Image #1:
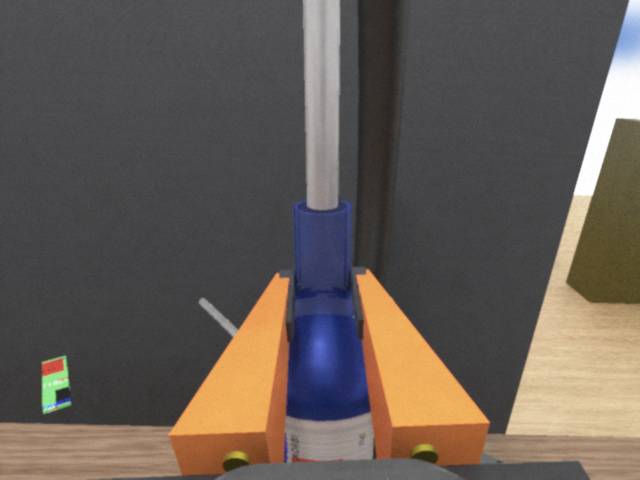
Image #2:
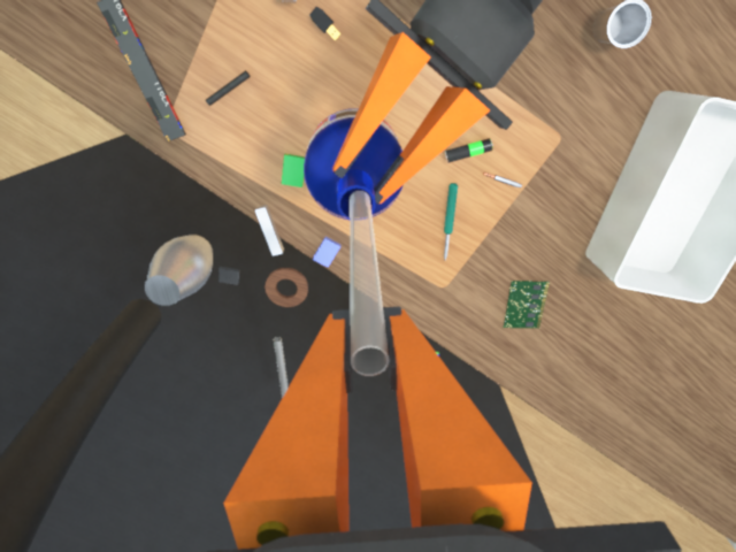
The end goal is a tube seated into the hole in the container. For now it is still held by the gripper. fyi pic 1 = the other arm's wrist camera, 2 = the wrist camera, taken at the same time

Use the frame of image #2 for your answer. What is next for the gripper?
It's lined up and straight, so push it straight in.
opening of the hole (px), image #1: (322, 205)
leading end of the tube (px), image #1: (322, 205)
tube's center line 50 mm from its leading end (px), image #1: (321, 46)
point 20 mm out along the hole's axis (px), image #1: (322, 149)
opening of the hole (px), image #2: (356, 203)
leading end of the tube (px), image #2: (359, 200)
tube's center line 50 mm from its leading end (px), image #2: (362, 238)
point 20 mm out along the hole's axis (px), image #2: (357, 217)
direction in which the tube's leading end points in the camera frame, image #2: [-0.04, -0.48, 0.88]
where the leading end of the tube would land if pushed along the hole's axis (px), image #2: (359, 199)
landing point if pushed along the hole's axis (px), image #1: (322, 208)
